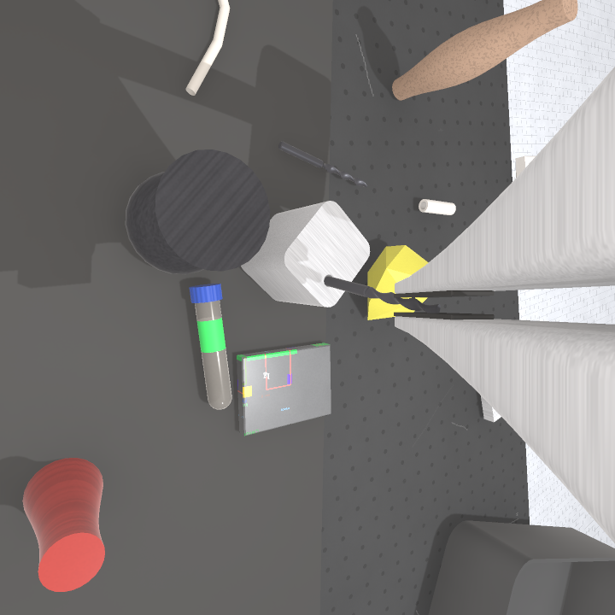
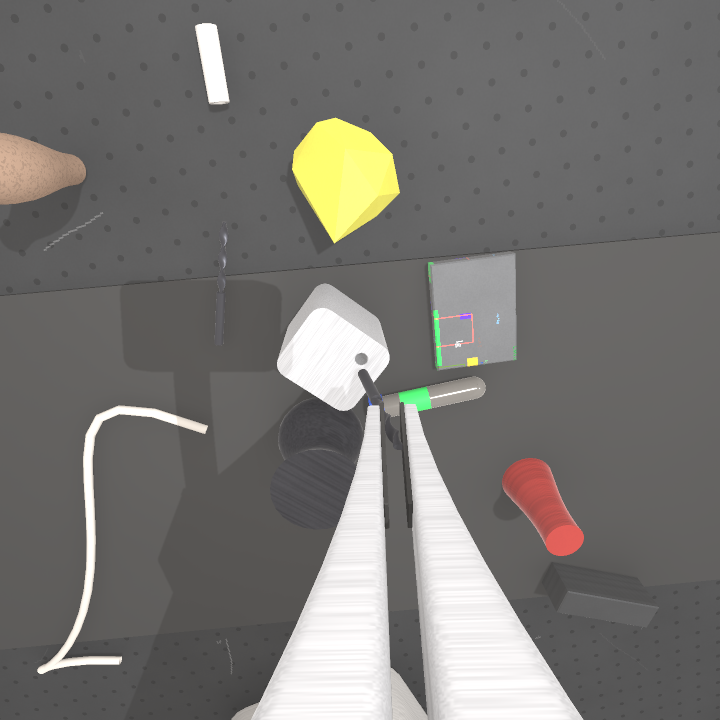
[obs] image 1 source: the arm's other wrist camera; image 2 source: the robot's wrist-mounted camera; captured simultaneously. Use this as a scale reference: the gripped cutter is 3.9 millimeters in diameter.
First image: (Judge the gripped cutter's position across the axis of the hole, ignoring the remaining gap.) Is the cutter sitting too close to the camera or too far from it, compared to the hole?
Too close

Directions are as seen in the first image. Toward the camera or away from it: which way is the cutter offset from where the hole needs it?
Toward

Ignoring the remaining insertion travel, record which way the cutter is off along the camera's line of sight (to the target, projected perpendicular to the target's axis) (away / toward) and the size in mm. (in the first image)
Toward, 4.0 mm

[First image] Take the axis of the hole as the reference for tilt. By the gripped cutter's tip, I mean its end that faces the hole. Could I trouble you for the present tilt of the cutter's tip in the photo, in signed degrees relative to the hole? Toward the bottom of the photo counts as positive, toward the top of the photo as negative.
-7.8°
